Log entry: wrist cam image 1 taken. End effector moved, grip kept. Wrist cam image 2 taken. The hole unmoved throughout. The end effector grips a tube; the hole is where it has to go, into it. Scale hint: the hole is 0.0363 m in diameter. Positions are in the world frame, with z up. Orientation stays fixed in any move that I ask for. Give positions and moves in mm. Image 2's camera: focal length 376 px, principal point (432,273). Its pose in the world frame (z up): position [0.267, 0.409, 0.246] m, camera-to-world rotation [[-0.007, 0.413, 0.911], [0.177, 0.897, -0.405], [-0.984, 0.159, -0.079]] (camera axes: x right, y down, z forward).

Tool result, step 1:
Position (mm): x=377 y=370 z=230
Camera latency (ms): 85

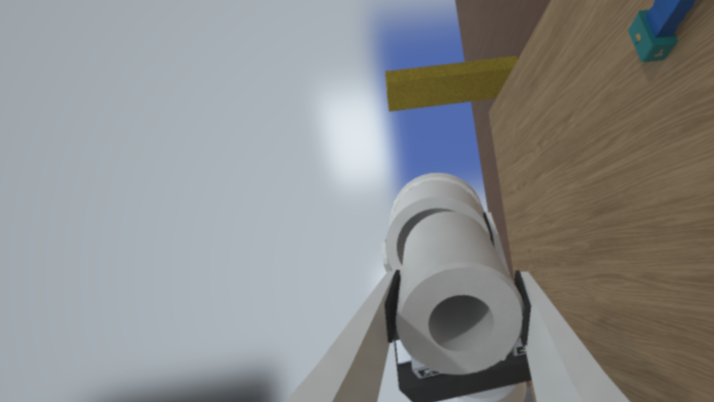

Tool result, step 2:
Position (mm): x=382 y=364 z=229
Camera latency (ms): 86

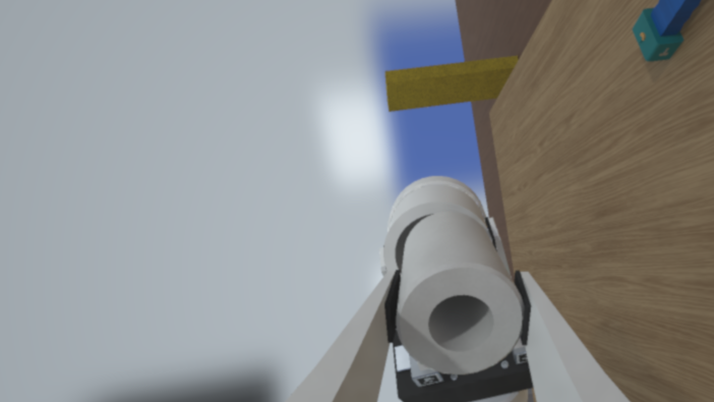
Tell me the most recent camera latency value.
86 ms
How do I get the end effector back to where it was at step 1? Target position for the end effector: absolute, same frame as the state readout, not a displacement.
x=377 y=370 z=230
